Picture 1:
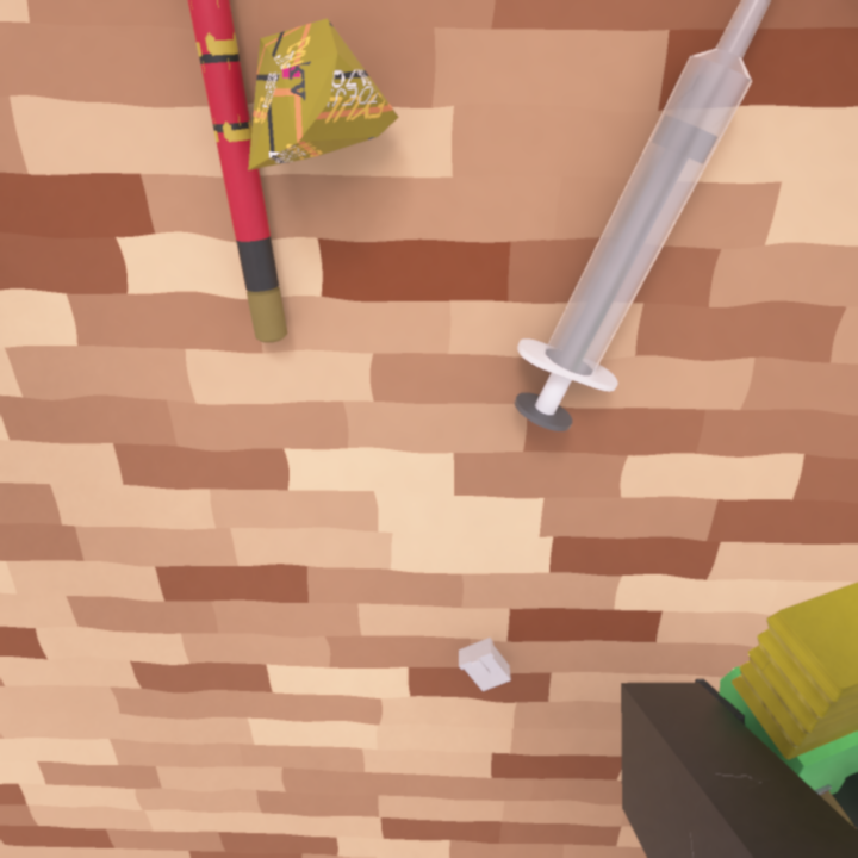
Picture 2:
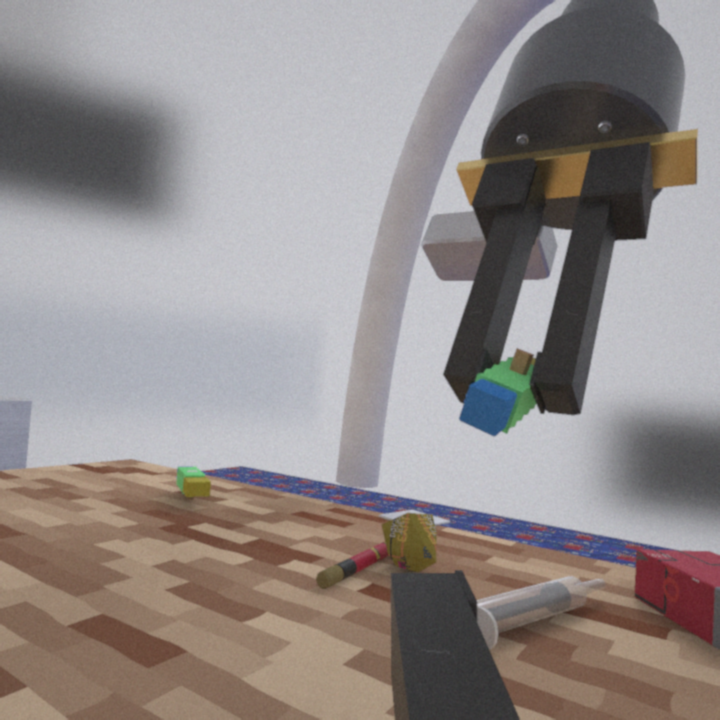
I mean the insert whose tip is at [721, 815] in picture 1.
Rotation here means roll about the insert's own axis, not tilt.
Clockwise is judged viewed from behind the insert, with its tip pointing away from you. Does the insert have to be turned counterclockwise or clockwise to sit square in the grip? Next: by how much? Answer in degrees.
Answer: clockwise, 19°
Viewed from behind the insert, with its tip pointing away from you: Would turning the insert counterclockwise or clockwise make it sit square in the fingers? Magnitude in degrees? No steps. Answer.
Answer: clockwise, 19°
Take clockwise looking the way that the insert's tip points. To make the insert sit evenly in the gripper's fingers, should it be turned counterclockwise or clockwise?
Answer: clockwise
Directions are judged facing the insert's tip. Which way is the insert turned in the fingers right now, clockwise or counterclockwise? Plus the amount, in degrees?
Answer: clockwise, 19°
